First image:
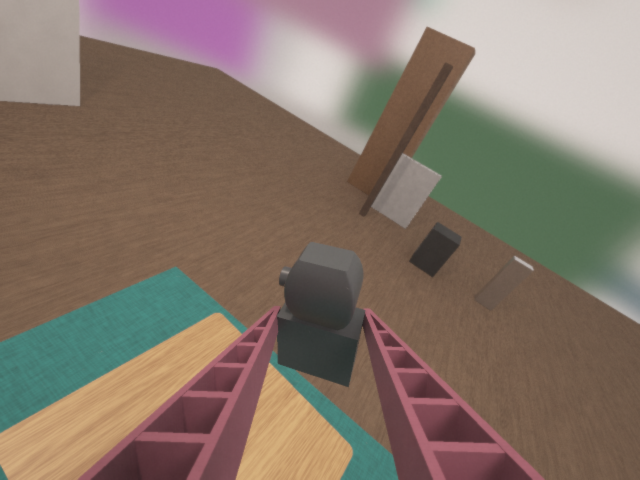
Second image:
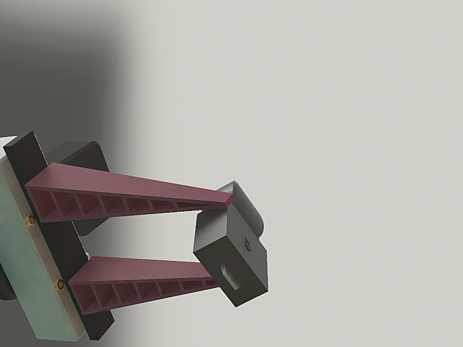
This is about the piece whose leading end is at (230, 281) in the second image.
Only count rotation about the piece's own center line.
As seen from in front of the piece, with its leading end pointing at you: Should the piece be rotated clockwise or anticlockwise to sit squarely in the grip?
Clockwise
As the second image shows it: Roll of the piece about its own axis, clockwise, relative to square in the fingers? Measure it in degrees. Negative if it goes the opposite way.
-16.0
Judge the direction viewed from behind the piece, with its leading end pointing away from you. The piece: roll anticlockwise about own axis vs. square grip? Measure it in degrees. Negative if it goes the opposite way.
-16.0
